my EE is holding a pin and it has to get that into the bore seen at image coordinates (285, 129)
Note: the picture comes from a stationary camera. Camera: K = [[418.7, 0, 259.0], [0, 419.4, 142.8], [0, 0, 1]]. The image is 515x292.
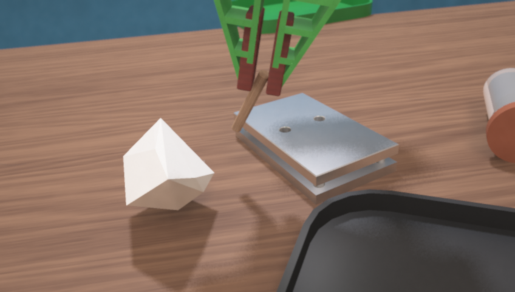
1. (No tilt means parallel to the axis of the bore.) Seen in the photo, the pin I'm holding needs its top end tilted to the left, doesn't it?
Yes
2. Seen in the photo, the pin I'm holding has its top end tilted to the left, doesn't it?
No
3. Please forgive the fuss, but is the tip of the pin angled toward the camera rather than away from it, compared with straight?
No
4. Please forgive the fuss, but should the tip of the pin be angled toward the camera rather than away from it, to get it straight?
Yes
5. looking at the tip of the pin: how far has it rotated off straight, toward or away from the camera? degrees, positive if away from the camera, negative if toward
+24°
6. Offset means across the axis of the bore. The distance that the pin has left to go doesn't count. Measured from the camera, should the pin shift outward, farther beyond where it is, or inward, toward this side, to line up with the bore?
Outward
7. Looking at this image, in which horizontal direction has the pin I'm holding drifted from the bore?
To the left.
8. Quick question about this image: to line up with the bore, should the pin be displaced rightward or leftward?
It should be displaced rightward.
